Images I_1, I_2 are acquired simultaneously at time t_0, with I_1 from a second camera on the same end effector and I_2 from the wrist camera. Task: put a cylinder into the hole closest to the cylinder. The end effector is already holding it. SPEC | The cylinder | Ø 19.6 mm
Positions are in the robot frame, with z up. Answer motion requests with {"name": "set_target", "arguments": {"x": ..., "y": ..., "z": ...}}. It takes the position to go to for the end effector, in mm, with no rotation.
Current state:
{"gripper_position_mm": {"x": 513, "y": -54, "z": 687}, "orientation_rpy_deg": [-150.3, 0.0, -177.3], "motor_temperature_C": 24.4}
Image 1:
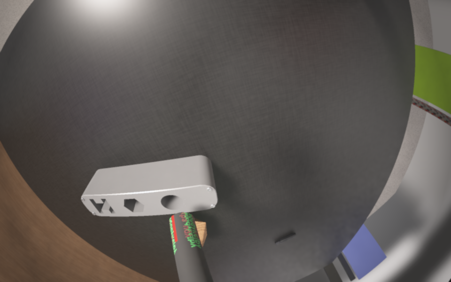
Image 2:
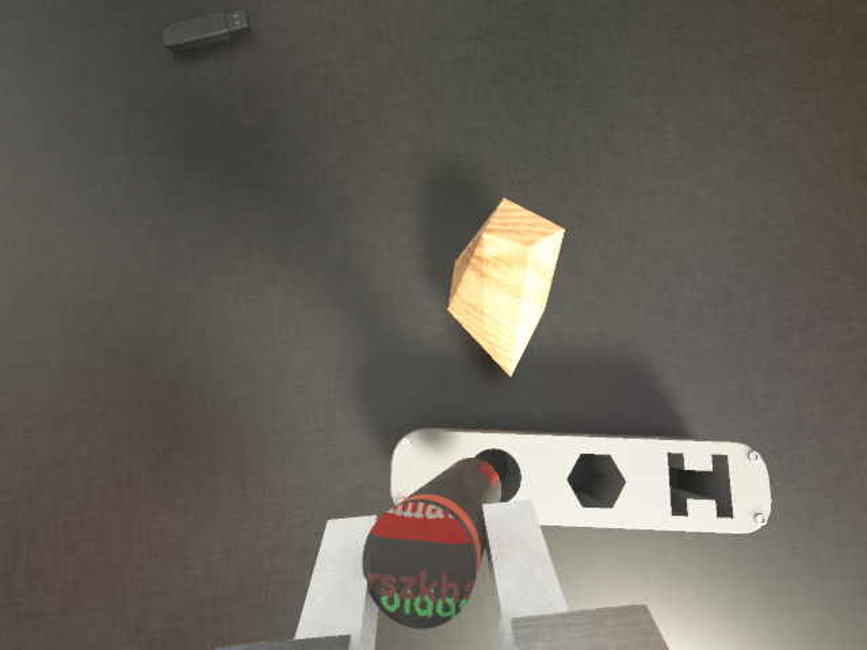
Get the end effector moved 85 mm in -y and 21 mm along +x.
{"name": "set_target", "arguments": {"x": 534, "y": -139, "z": 687}}
